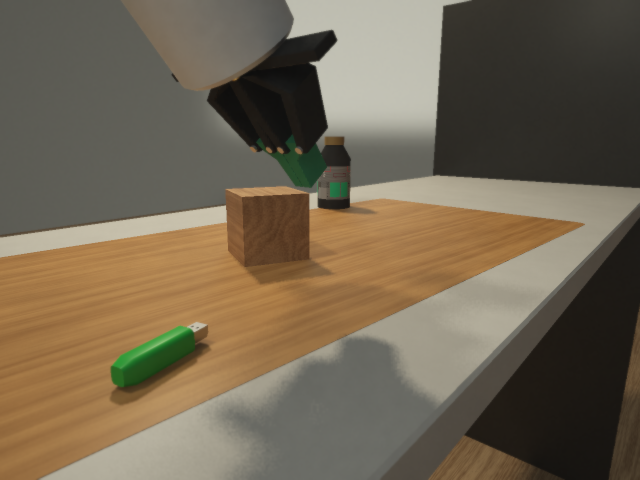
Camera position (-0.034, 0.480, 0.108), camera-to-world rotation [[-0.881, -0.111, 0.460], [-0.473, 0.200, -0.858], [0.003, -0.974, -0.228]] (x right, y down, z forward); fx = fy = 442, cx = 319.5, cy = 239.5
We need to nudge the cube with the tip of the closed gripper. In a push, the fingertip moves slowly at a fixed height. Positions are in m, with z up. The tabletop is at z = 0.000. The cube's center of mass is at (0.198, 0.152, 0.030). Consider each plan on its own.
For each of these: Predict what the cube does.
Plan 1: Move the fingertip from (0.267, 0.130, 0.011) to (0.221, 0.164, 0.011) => It slides, and turns counterclockwise by about 50° (seen from above).
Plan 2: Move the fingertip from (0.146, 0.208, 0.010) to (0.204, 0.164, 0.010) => It slides, and turns clockwise by about 40° (seen from above).
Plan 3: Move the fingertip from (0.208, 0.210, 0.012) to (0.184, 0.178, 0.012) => It slides, and turns counterclockwise by about 25° (seen from above).
